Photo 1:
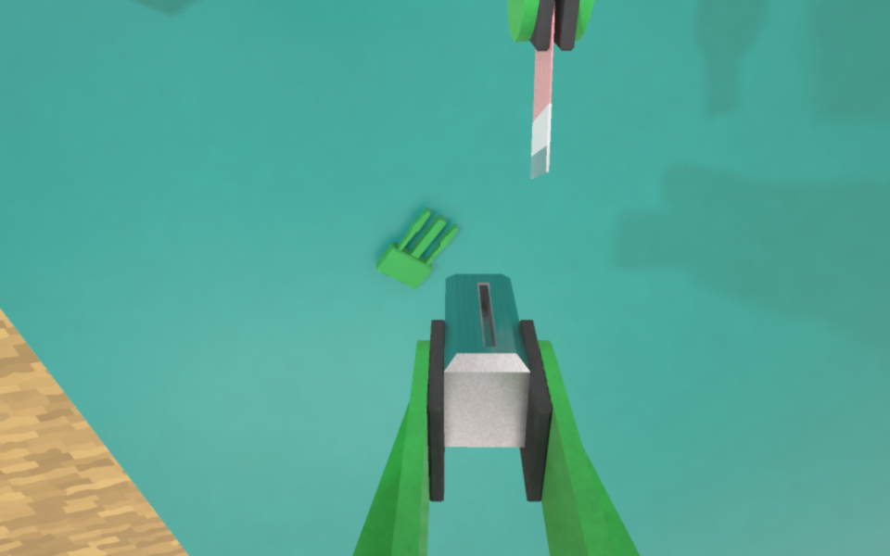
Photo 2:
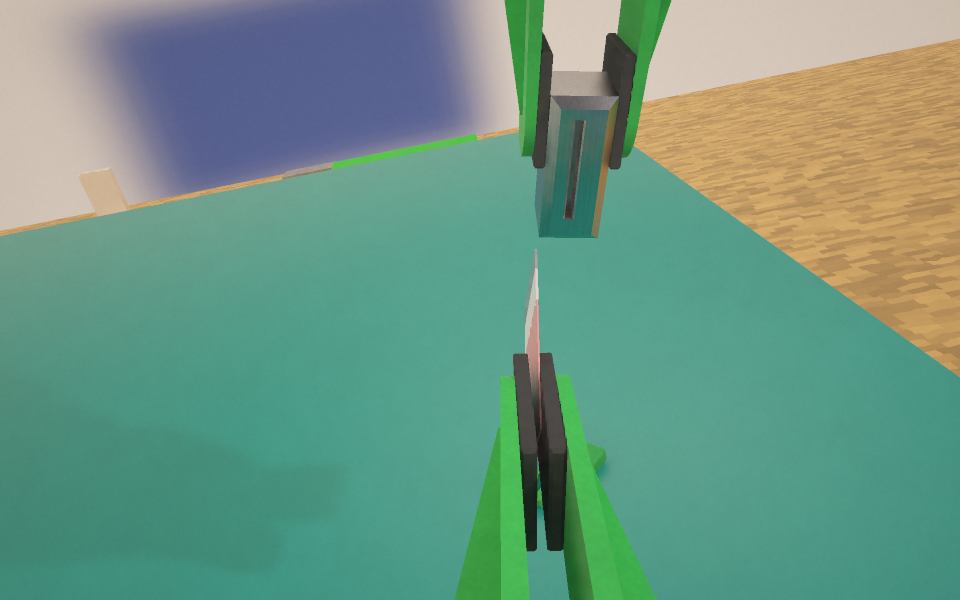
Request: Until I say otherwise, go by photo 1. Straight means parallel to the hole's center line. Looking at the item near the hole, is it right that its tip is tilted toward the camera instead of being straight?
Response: Yes
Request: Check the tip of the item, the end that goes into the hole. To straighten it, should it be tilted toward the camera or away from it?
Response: Away from it
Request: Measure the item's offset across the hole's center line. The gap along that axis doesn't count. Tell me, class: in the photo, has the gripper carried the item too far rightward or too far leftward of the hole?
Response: It has carried it too far rightward.
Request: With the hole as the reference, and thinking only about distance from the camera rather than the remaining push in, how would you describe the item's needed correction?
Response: Closer to the camera
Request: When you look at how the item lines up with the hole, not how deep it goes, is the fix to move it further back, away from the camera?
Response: No
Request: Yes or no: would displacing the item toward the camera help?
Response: Yes
